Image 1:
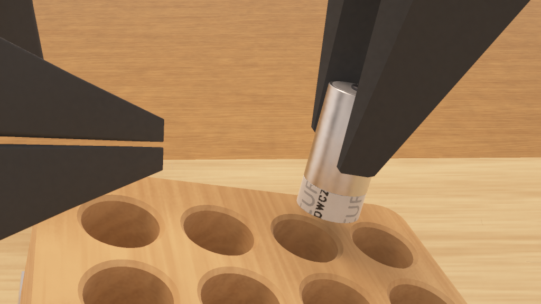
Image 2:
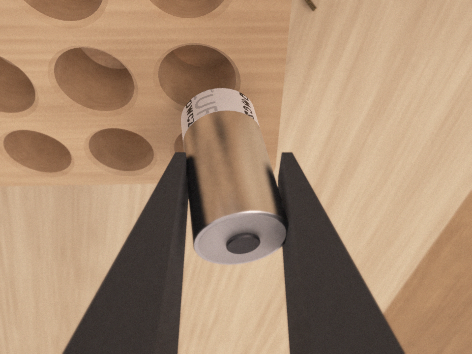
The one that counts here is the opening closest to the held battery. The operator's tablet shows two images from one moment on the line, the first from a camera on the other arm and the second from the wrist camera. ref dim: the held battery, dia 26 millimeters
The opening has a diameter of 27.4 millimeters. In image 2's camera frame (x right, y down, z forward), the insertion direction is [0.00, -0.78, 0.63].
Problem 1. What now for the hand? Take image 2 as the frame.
Tilt the held battery's back end 9° to the left and 3° away from the viewer, pivoting on its tip. Move the held battery 8 mm to the left and 7 mm toward the viewer. Then guide it straight in.
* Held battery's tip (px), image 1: (327, 208)
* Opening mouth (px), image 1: (307, 236)
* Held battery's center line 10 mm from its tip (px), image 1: (334, 186)
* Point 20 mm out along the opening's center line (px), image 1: (324, 195)
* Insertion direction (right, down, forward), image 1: [-0.31, 0.85, 0.43]
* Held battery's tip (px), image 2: (218, 118)
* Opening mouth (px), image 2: (197, 82)
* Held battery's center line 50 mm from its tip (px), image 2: (242, 241)
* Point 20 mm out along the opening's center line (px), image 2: (193, 121)
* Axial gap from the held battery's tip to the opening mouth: 10 mm
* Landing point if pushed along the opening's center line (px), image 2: (218, 100)
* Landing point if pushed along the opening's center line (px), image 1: (319, 227)
